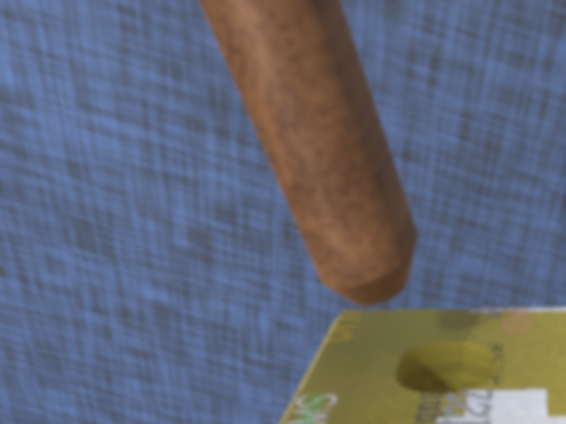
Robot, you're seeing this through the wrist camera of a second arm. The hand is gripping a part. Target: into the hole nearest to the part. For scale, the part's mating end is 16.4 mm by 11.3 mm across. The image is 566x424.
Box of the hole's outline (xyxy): [395, 341, 494, 393]

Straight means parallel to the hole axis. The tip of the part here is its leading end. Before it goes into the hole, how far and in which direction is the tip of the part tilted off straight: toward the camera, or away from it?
5° away from the camera

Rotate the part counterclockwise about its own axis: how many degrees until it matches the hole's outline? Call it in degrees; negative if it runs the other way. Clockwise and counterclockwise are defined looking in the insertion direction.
6

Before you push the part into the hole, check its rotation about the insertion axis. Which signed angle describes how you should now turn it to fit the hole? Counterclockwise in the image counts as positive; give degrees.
+6°
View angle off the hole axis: 68 degrees

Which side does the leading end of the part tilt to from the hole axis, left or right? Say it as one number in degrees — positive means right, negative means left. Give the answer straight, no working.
14

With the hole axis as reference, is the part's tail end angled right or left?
Left
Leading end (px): (382, 286)
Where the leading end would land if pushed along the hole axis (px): (391, 365)
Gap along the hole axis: 10 mm
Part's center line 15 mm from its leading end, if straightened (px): (365, 150)

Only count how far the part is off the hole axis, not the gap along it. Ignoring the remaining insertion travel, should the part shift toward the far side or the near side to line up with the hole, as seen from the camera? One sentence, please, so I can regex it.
It should shift toward the near side.

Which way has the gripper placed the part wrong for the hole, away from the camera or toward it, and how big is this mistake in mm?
Away from the camera, 1 mm.

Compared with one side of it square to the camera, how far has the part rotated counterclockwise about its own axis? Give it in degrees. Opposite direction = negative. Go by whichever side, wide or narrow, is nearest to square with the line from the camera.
-20
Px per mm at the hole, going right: 7.6
